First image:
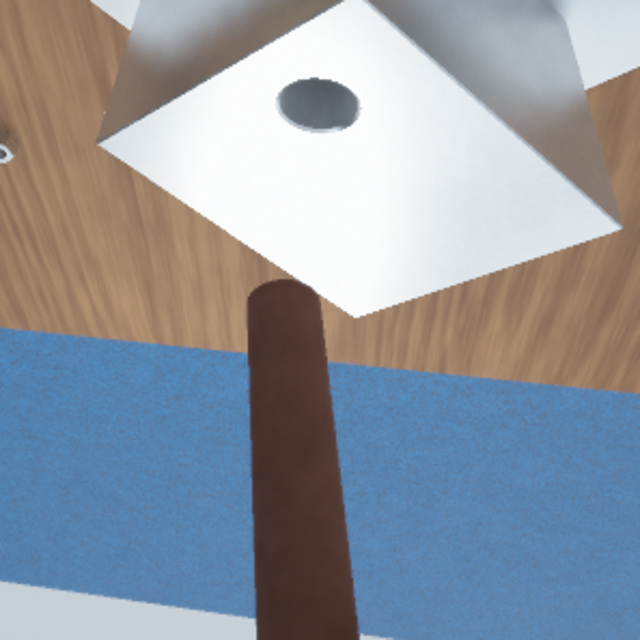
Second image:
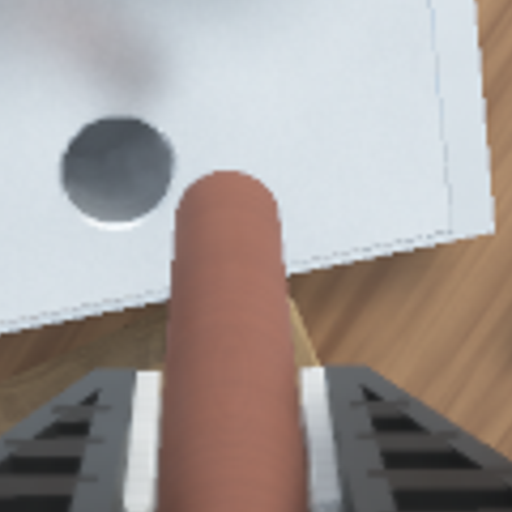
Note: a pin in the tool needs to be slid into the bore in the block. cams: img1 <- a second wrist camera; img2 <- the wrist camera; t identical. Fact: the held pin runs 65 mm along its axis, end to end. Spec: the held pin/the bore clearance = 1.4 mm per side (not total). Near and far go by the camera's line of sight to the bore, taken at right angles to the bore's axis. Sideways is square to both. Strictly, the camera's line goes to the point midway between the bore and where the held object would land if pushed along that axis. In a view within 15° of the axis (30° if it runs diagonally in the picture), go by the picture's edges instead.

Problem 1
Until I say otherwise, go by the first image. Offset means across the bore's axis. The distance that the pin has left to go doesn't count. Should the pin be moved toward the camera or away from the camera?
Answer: toward the camera
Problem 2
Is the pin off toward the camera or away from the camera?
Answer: away from the camera
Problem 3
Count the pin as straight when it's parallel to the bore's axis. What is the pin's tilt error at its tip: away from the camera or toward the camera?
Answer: The tip is off by 9° away from the camera.
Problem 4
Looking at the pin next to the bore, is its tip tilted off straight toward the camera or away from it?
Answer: Its tip is tilted off away from the camera.
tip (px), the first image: (283, 303)
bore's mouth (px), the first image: (318, 106)
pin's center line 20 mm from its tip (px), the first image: (294, 451)
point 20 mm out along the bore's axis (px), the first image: (312, 213)
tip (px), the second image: (227, 219)
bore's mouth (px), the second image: (118, 172)
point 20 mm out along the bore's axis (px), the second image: (144, 226)
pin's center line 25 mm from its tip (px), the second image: (229, 323)
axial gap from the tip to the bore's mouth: 30.3 mm
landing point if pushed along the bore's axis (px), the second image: (175, 138)
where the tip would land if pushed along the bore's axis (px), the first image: (296, 131)
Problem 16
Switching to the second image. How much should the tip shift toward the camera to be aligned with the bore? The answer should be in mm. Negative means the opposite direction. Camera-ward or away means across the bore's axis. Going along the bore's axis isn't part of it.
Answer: -0.2
